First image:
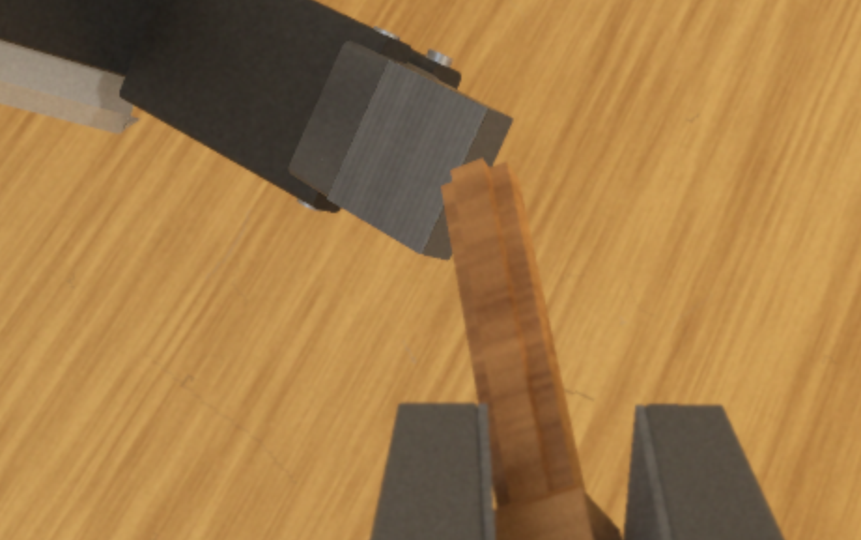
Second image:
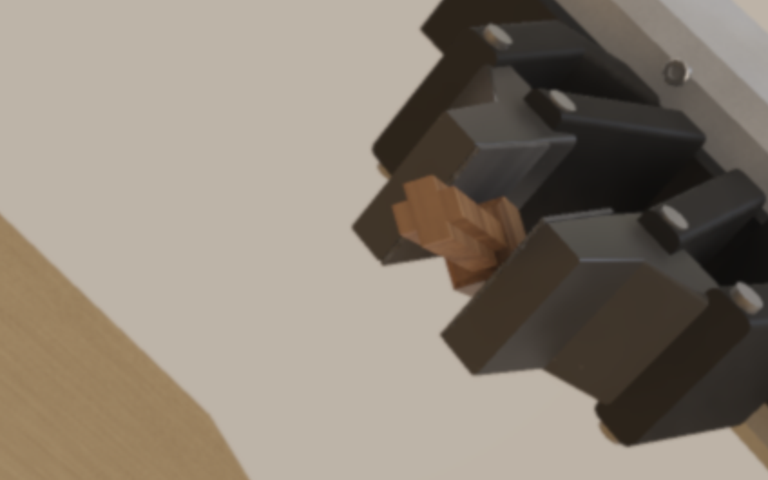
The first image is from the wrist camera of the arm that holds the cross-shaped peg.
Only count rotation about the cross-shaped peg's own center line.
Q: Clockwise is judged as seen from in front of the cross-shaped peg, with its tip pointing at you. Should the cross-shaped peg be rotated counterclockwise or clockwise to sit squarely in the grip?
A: Counterclockwise
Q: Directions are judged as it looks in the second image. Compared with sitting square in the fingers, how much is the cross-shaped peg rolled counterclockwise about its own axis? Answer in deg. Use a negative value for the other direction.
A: -25
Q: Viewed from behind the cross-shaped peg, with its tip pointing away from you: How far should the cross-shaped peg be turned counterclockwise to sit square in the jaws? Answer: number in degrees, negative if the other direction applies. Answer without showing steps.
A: -25
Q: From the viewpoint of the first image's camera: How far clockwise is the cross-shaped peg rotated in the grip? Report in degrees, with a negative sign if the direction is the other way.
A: -25
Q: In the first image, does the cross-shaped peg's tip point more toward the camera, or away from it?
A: Away
